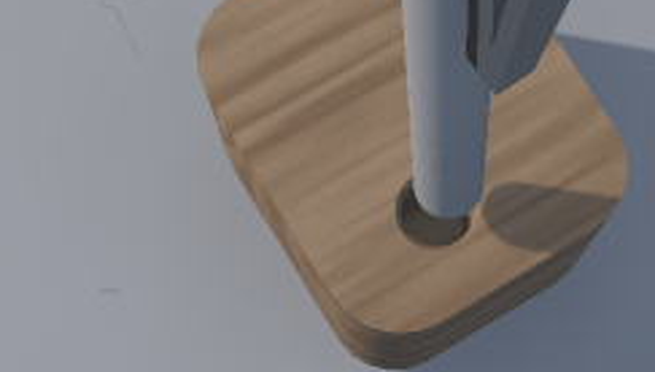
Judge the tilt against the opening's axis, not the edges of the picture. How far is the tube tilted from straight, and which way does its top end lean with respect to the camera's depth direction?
5 degrees, top end away from the camera

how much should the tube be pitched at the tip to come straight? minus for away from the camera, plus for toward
-5°

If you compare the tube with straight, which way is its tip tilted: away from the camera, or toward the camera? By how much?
Toward the camera, 5 degrees

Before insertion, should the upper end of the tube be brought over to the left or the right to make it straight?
right

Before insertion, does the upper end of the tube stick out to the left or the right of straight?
left

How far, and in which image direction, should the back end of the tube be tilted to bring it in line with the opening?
5° to the right

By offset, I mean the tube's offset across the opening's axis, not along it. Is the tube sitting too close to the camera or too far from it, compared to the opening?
Too far

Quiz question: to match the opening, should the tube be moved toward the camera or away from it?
Toward it

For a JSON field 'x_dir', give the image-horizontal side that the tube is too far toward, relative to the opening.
right
